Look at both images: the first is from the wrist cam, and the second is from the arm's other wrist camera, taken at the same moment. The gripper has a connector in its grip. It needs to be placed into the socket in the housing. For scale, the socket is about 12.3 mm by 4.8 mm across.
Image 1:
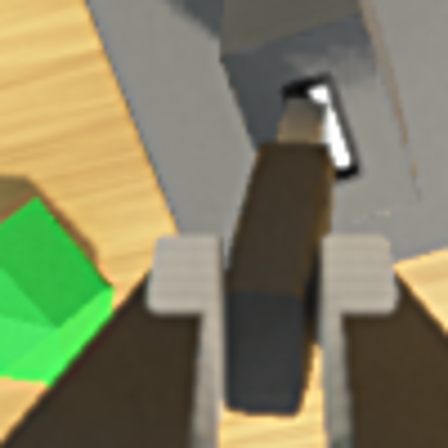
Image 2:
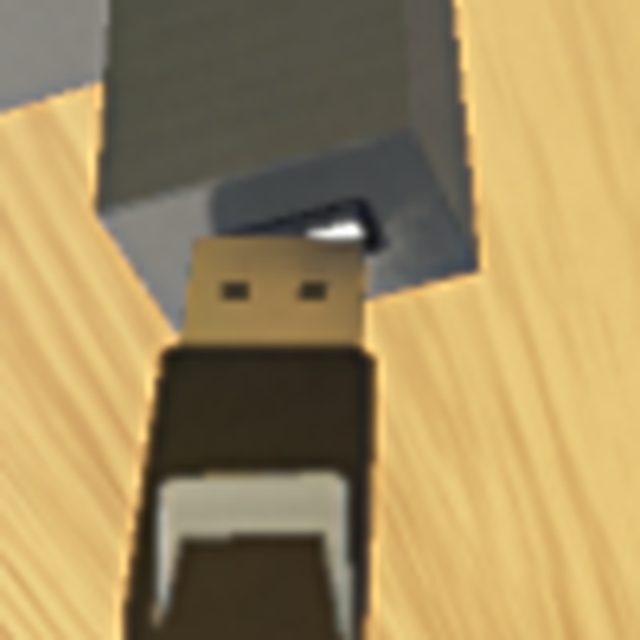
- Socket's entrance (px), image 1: (323, 132)
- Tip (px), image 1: (307, 148)
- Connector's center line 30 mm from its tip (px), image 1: (274, 297)
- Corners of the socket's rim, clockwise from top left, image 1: (285, 89), (327, 76), (360, 174), (319, 186)
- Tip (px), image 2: (280, 259)
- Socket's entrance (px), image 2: (290, 246)
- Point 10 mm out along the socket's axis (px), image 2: (292, 355)
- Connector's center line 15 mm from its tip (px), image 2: (266, 413)
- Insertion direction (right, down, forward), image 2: [0.00, -0.81, 0.59]
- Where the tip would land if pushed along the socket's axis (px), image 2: (280, 229)
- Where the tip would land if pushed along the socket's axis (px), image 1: (306, 137)
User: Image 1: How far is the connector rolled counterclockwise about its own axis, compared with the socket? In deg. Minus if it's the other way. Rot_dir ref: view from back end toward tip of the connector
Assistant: -18
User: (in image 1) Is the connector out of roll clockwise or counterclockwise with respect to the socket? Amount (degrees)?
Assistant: Clockwise, 18°
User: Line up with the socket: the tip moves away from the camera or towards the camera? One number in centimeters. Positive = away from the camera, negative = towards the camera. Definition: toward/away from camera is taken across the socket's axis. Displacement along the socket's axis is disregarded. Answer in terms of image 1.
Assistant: -0.05
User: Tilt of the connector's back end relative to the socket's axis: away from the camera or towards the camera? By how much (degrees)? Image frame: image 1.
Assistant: Away, 3°
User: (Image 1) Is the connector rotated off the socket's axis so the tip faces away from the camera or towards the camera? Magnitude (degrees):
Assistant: Towards, 3°
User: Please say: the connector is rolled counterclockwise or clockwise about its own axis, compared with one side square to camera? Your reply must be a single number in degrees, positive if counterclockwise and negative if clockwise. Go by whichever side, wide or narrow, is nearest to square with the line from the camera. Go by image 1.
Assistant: 10
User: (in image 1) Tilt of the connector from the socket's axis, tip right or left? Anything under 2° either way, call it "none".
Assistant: Right
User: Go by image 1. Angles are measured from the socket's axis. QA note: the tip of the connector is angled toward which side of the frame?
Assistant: Right
